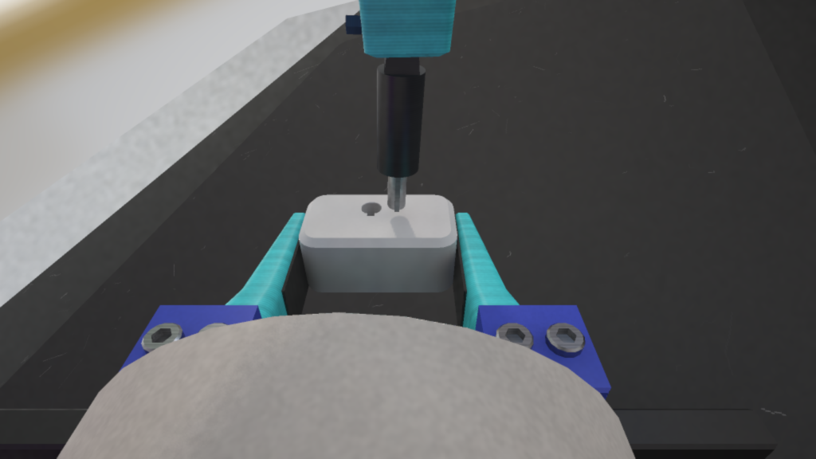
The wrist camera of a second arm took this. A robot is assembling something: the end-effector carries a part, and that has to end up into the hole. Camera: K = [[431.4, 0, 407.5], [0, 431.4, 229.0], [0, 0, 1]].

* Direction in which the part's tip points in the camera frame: [-0.05, 0.78, 0.63]
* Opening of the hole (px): (371, 207)

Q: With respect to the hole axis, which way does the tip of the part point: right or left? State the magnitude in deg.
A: Left, 3°

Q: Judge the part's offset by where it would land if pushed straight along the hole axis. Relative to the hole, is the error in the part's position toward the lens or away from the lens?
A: Toward the lens

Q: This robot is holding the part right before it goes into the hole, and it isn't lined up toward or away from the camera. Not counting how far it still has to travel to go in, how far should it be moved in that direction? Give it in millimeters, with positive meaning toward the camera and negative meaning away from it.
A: -3.0 mm
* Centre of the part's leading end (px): (396, 205)

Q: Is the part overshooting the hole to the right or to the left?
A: right

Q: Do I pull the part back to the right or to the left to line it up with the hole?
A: left
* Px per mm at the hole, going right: 4.1
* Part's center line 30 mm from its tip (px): (401, 78)
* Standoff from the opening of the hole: 2.7 mm
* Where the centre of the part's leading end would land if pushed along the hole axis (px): (396, 214)

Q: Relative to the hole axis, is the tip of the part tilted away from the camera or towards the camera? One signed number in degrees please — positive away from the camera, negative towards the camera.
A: 0
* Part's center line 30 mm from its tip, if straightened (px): (393, 77)
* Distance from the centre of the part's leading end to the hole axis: 6.7 mm
